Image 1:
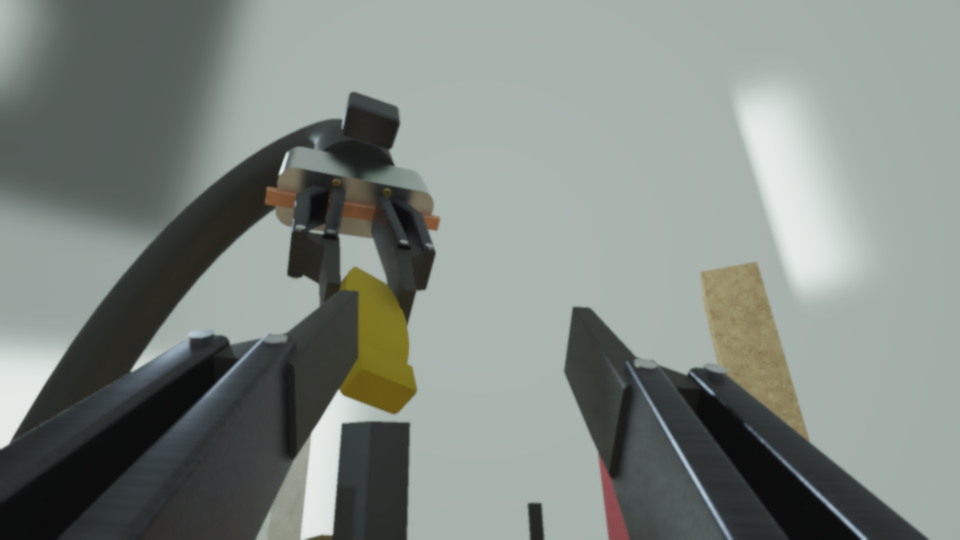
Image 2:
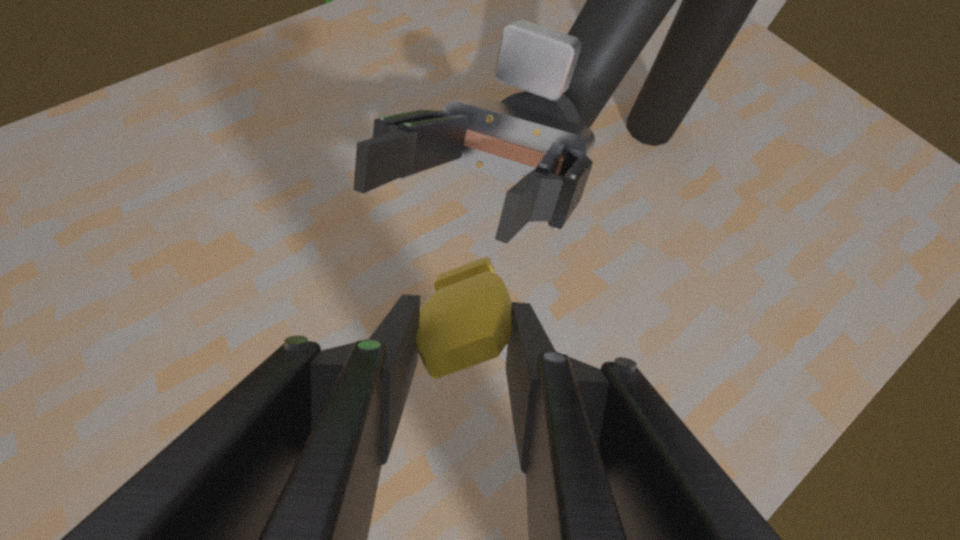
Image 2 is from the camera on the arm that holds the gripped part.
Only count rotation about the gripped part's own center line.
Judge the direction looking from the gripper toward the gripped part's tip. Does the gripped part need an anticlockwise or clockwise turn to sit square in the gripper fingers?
Clockwise

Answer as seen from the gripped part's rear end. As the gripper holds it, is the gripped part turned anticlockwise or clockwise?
Anticlockwise
